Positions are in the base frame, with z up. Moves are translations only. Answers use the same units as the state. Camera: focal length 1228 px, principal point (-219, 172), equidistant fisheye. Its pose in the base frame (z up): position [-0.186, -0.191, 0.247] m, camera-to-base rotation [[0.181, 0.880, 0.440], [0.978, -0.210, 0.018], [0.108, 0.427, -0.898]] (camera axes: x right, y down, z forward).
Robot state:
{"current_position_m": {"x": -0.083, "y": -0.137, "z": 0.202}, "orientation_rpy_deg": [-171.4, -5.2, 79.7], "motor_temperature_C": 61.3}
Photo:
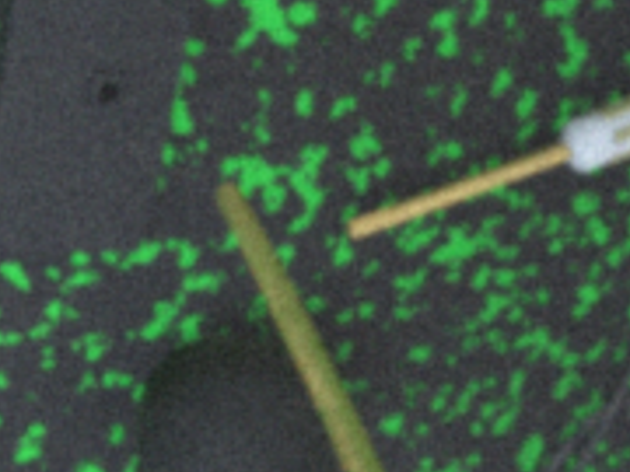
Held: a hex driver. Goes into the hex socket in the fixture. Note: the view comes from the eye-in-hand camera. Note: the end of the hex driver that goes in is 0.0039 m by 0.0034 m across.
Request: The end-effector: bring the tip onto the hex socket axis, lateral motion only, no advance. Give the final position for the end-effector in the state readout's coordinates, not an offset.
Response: {"x": -0.081, "y": -0.139, "z": 0.202}
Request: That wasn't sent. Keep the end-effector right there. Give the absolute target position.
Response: {"x": -0.083, "y": -0.137, "z": 0.202}
